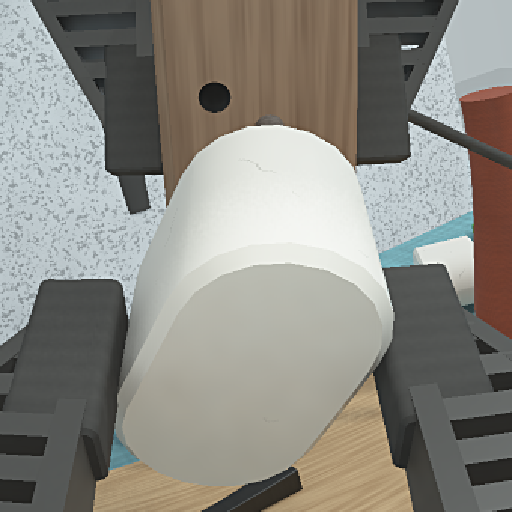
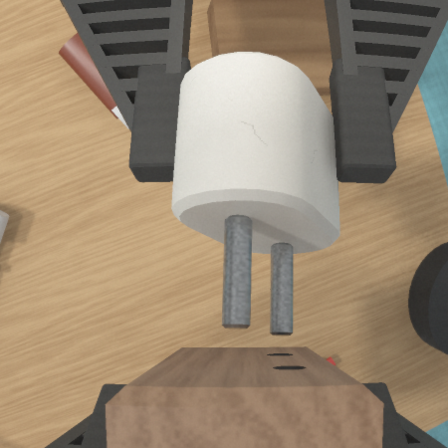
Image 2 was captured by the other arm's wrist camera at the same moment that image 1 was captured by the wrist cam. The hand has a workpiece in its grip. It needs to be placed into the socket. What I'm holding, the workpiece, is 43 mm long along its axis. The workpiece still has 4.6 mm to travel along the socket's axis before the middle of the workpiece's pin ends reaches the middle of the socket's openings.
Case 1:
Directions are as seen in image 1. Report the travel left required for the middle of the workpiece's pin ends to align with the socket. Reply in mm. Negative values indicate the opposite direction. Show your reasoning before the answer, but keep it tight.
Tip at (243, 178), socket at (217, 155)
Gap along the axis ≈ 4.6 mm
Pushed straight in, it lands at (242, 165)
Its miss has a component of 24.4 px right
Scale that way ≈ 6.43 px/mm
Offset = 24.4 / 6.43 = 3.8 mm
Answer: 3.8
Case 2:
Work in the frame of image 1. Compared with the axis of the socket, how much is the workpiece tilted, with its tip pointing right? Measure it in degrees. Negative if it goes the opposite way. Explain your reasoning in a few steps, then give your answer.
Tip at (243, 178)
30 mm back along its center line: (244, 311)
If it were straight, that would be at (250, 287)
The difference has a component of 6.4 px left
At about 8.7 px/mm, that's 6.4 / 8.7 = 0.7 mm
Its back end leans asin(0.7 / 30) = 1° that way, so its tip points right
Answer: 1
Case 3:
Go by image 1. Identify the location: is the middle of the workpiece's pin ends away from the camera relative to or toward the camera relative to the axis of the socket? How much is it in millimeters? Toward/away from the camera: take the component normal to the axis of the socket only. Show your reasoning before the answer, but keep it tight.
Image 1: tip at (243, 178), socket at (217, 155)
Image 2: tip at (260, 332), socket at (284, 360)
Let g be the gap along the axis, d the offset away from image 1's camera, and s the offset to the right in image 1
s ≈ 3.8 mm
In image 1 it looks 3.4 mm out along the axis: 0.39 g + 0.92 d - 0.04 s = 3.4
In image 2 it looks 4.8 mm out along the axis: 0.99 g + 0.11 d - 0.01 s = 4.8
Solving: g = 4.7 mm, d = 1.9 mm
Answer: Away, 1.9 mm
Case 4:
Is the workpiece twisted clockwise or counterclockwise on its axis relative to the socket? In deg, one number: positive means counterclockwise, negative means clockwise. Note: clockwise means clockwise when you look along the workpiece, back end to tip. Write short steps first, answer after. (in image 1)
Across its tip, its midline runs from (230, 173) to (255, 182)
Matched to the socket, that would run from (229, 178) to (257, 177)
So it's rolled about 25° clockwise
Answer: -25
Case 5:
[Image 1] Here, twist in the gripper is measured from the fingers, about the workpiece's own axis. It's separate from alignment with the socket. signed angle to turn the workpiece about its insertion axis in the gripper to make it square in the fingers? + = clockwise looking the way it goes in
-25°
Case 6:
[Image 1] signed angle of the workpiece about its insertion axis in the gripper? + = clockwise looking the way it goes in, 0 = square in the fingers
+25°
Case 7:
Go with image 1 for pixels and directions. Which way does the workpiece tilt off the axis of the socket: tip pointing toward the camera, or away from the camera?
Toward
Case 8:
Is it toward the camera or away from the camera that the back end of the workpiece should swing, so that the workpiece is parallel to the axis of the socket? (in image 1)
Toward
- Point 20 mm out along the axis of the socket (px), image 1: (217, 215)
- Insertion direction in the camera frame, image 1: [-0.01, -0.30, 0.96]
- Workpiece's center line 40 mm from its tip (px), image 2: (263, 117)
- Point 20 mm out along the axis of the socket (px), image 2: (283, 240)
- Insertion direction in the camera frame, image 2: [0.00, 1.00, -0.08]
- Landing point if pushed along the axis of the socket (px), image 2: (261, 359)
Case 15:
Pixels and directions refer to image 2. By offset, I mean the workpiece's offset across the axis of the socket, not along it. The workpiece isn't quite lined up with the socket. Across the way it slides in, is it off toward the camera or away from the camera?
away
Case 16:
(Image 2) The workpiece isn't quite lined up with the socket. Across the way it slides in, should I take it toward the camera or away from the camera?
toward
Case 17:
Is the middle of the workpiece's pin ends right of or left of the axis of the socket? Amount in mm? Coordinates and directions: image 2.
Left, 3.9 mm
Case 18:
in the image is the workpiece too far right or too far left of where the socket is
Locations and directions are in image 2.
too far left
